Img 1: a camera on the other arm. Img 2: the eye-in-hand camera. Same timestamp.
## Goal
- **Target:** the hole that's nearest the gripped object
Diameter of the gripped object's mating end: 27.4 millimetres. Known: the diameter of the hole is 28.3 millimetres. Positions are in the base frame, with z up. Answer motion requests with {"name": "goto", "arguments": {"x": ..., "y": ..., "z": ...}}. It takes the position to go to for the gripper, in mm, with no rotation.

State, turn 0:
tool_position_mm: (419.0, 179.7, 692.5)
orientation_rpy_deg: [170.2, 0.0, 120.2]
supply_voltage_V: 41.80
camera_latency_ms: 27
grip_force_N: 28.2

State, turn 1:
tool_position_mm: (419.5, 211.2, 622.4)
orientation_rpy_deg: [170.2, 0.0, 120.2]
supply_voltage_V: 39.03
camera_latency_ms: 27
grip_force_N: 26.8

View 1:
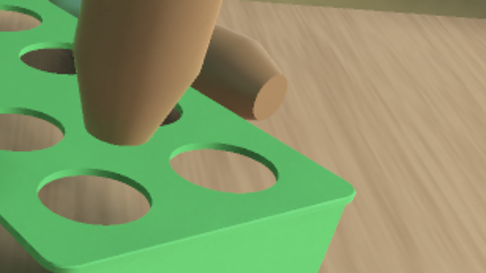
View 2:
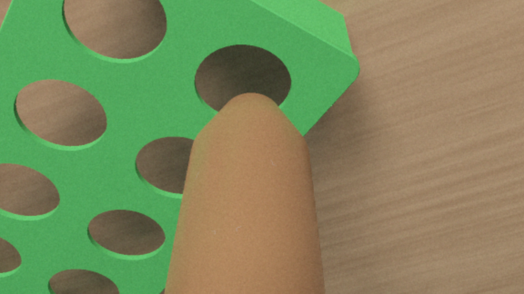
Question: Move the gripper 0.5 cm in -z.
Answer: {"name": "goto", "arguments": {"x": 419.5, "y": 211.2, "z": 617.4}}
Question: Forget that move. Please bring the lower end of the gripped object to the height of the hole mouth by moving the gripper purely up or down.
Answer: {"name": "goto", "arguments": {"x": 419.5, "y": 211.2, "z": 603.5}}
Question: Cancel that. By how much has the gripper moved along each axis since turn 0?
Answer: (0.5, 31.5, -70.1)
